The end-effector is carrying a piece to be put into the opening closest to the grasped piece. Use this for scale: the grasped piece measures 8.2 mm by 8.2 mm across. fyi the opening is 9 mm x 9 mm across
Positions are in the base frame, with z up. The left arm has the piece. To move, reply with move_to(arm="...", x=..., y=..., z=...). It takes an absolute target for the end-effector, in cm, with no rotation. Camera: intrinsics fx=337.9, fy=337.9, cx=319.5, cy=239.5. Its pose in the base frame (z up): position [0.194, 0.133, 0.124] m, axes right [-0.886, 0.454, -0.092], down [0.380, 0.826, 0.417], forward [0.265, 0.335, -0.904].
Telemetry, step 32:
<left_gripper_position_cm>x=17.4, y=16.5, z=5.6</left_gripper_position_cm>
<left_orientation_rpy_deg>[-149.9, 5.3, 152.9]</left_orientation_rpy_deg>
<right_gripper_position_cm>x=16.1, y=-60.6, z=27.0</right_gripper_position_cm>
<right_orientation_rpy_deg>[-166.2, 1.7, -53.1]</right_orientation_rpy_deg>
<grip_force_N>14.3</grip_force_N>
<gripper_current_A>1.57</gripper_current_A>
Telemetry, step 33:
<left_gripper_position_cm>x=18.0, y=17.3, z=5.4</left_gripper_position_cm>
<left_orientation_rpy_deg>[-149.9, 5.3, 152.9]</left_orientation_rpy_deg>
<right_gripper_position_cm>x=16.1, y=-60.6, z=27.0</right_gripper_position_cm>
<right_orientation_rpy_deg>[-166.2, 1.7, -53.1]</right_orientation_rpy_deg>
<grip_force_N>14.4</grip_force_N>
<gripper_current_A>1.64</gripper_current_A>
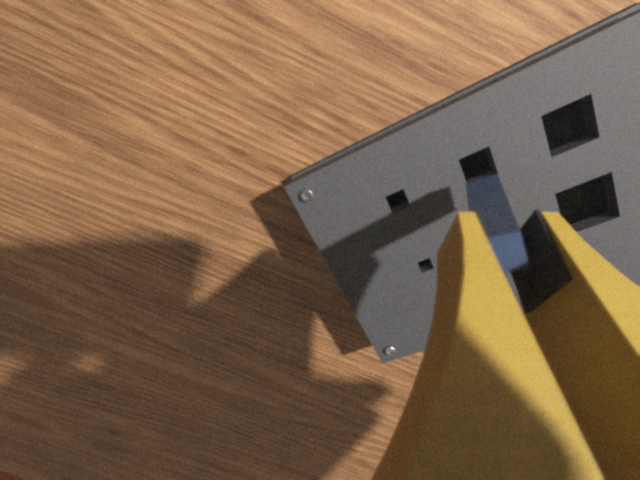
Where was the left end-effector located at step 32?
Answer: x=17.4, y=16.5, z=5.6
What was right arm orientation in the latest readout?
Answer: [-166.2, 1.7, -53.1]
